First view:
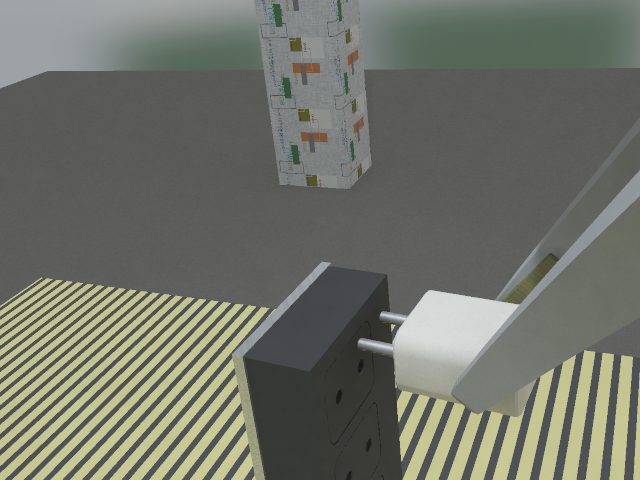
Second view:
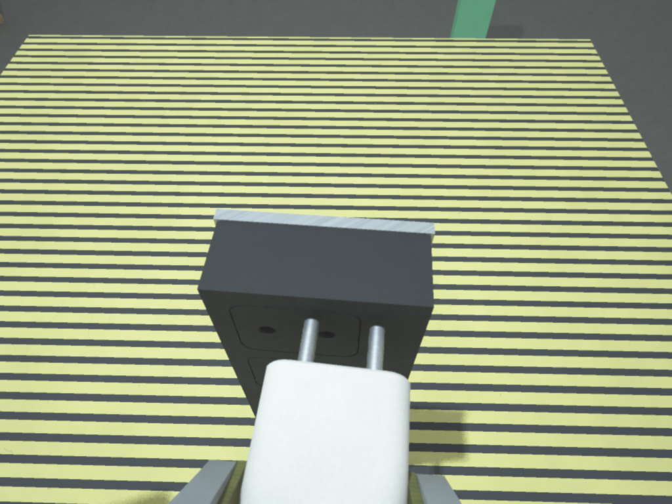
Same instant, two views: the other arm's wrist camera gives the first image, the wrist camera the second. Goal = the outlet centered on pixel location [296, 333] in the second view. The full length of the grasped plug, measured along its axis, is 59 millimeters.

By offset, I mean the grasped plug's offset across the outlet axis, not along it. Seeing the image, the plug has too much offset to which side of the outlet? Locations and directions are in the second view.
The right
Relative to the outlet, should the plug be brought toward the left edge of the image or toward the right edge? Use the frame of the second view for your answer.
It should be brought toward the left edge.
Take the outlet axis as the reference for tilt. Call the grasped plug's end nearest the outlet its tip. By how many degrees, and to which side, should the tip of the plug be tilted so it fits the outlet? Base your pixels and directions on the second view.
1.9° to the left
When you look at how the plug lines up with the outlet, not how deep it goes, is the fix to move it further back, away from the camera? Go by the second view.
Yes
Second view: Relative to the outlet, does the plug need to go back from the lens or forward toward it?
Back from the lens, 14 mm.
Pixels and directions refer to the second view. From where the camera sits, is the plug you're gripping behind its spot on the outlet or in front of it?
In front
